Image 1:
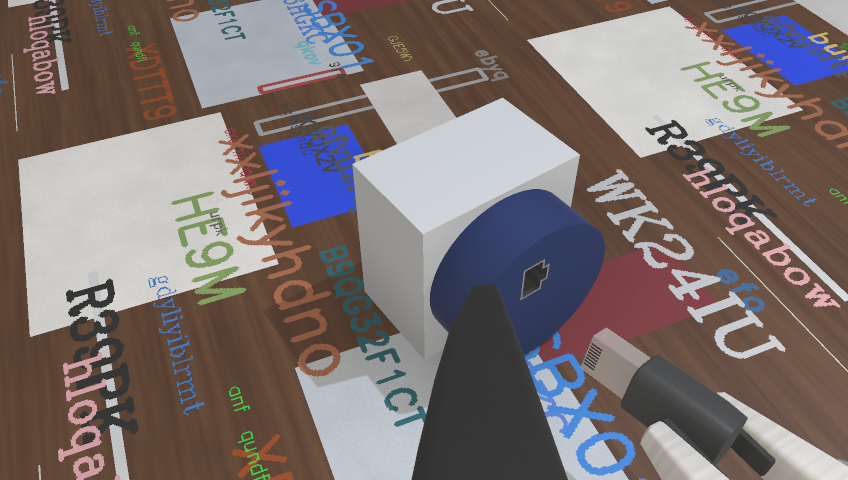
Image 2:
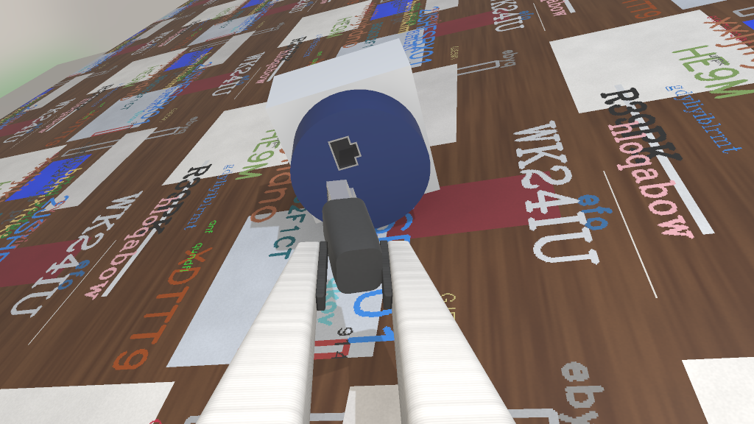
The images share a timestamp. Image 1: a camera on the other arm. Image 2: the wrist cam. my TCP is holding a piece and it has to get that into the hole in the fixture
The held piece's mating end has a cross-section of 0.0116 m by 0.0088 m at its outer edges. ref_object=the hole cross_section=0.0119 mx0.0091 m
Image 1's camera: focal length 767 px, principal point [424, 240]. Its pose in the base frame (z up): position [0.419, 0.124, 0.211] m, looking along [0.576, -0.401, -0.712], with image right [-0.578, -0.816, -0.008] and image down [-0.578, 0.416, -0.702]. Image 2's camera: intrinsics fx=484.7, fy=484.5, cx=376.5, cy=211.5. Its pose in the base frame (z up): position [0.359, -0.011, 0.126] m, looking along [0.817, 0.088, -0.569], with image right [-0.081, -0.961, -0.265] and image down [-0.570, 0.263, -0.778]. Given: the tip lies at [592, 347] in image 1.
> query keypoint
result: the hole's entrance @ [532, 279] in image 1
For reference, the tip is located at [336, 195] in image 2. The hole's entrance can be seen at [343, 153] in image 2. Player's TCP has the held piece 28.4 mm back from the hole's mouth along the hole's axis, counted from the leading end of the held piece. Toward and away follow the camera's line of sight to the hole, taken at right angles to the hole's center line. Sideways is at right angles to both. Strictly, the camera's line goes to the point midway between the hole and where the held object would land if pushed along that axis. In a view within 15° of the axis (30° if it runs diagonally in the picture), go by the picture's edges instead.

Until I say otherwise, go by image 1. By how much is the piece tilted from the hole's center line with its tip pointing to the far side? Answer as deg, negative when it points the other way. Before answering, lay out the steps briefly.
Tip at [592, 347]
30 mm back along its center line: [688, 415]
If it were straight, that would be at [677, 426]
The difference has a component of 2.0 px to the far side
At about 0.97 px/mm, that's 2.0 / 0.97 = 2.1 mm
Its back end leans asin(2.1 / 30) = 4° that way, so its tip points to the near side
Answer: -4
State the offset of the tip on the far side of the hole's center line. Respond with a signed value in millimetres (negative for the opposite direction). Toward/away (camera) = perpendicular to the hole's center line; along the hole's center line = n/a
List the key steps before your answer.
Image 1: tip at [592, 347], hole at [532, 279]
Image 2: tip at [336, 195], hole at [343, 153]
Let g be the gap along the axis, d the offset away from image 1's camera, and s the offset downward in image 1
s ≈ 2.4 mm
In image 1 it looks 24.4 mm out along the axis: 0.89 g + 0.46 d = 24.4
In image 2 it looks -2.9 mm across the axis (right is positive): 0.74 d - 0.67 s = -2.9
Solving: g = 28.3 mm, d = -1.7 mm
Answer: -1.7
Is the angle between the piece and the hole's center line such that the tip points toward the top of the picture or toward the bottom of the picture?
Down
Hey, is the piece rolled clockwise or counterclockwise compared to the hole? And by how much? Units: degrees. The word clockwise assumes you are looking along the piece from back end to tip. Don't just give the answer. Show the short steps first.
Across its tip, its midline runs from [586, 363] to [599, 331]
Matched to the hole, that would run from [590, 360] to [595, 334]
So it's rolled about 17° clockwise
Answer: Clockwise, 17 deg
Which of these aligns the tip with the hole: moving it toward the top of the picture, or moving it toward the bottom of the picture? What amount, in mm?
Up, 2.4 mm
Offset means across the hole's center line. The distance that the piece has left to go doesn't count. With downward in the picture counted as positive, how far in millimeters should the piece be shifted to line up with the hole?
-2.4 mm
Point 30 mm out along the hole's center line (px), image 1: [604, 346]
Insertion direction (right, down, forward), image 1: [-0.58, -0.58, 0.58]
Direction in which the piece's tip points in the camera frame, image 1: [-0.69, -0.50, 0.52]
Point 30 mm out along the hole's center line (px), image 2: [345, 196]
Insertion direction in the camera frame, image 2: [-0.08, -0.57, 0.82]
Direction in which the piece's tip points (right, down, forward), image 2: [-0.22, -0.52, 0.83]
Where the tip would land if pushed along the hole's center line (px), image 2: [335, 155]
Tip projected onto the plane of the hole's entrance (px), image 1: [524, 283]
